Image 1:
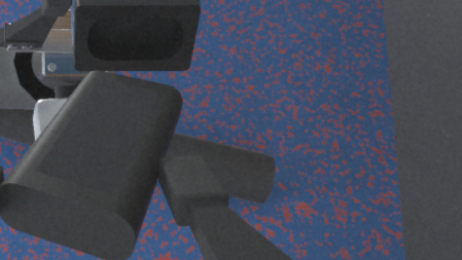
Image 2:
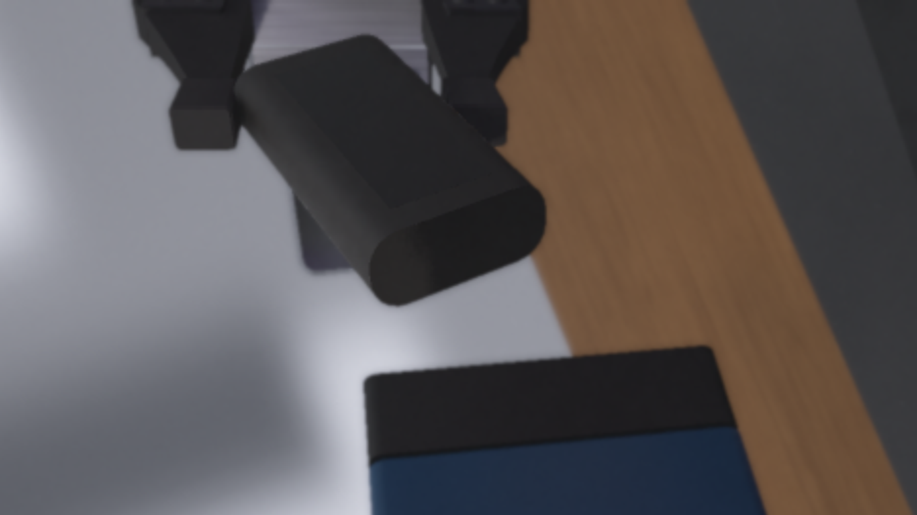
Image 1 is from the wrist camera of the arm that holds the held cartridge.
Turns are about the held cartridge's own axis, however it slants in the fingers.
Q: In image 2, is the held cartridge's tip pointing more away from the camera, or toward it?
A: Toward
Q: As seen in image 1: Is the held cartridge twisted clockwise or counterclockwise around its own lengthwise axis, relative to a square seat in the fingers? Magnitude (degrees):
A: Clockwise, 5°
